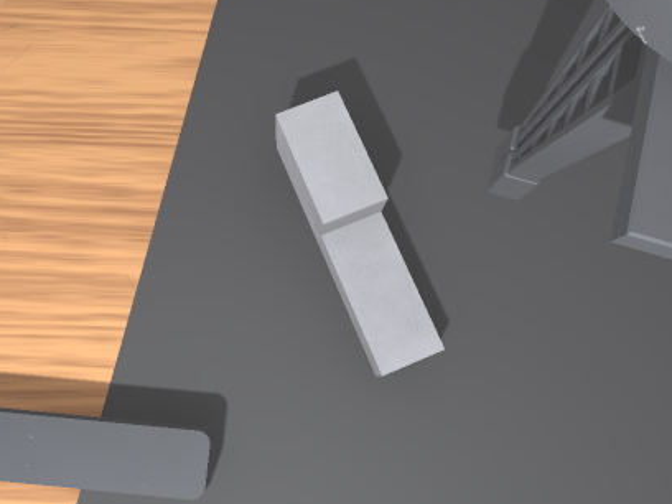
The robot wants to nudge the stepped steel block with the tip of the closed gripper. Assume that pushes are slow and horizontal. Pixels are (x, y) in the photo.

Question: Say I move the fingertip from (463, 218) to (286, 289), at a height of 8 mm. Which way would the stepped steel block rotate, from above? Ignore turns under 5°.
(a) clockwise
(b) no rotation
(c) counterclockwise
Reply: a
